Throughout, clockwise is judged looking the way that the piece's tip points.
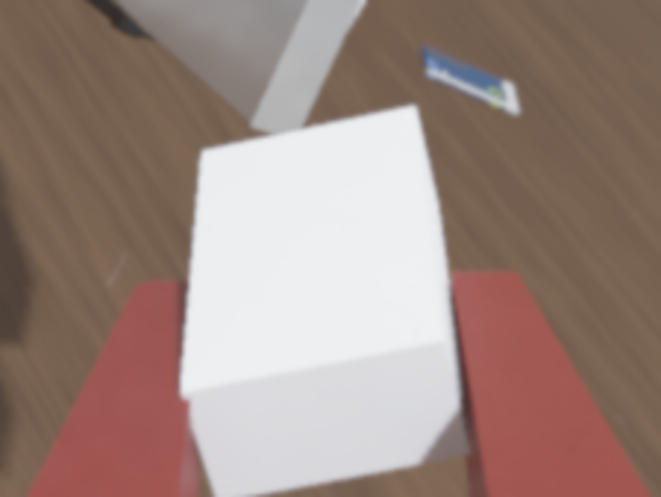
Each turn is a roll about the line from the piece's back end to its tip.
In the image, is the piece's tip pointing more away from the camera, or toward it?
Away
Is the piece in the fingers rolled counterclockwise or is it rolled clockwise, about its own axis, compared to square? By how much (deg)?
Counterclockwise, 12°
